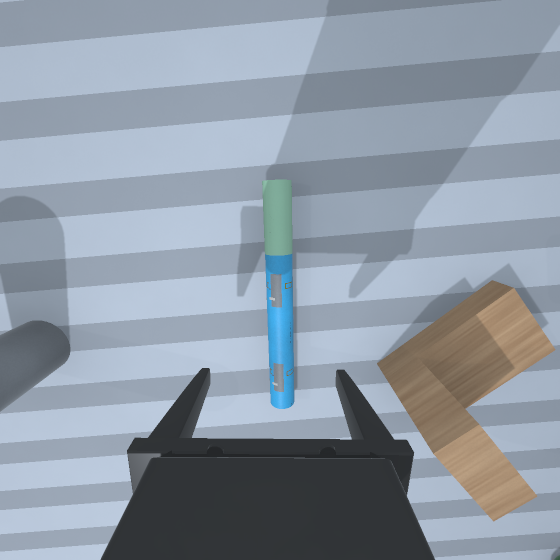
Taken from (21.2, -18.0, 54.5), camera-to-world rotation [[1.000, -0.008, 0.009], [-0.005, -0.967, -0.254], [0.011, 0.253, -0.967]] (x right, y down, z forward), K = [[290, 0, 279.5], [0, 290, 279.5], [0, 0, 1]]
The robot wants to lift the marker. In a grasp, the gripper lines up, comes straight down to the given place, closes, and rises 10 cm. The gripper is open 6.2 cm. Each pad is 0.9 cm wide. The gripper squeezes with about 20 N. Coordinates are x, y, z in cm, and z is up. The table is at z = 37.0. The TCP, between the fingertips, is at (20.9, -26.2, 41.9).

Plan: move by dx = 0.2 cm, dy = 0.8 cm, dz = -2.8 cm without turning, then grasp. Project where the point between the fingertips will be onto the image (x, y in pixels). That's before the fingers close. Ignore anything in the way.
(276, 336)

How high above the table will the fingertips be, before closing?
2.1 cm

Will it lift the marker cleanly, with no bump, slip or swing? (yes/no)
no

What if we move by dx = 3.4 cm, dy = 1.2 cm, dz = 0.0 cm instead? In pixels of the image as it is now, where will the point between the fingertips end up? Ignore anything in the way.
(342, 353)

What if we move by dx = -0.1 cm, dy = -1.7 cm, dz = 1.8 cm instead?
(271, 431)

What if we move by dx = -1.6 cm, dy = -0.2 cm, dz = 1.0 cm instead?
(238, 393)

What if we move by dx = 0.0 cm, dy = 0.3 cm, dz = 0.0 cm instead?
(273, 371)

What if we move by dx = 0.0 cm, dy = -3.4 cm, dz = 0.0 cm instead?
(274, 433)

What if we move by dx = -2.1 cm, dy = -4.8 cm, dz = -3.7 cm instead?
(242, 408)

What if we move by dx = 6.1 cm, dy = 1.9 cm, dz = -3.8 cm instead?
(373, 312)
